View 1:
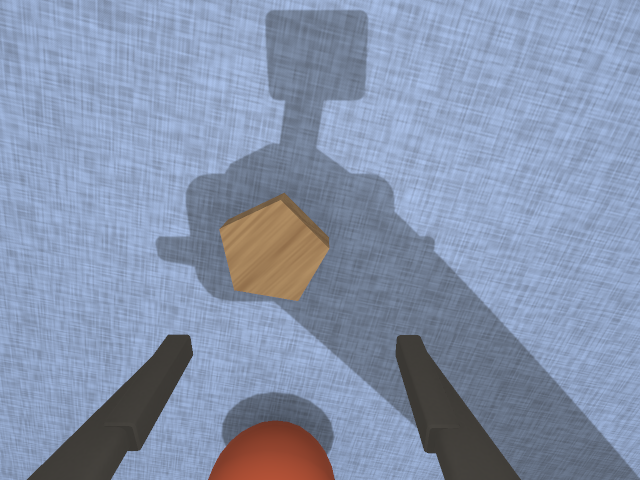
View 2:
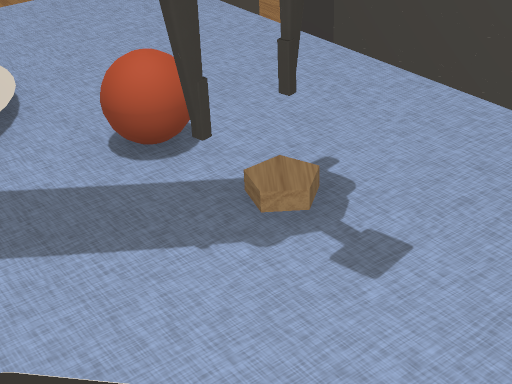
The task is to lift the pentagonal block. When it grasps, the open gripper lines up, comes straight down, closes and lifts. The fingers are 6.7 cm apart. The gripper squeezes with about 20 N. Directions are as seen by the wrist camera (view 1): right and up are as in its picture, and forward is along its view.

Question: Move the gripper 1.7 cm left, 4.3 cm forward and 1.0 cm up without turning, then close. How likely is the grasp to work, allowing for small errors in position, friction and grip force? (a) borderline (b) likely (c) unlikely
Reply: c
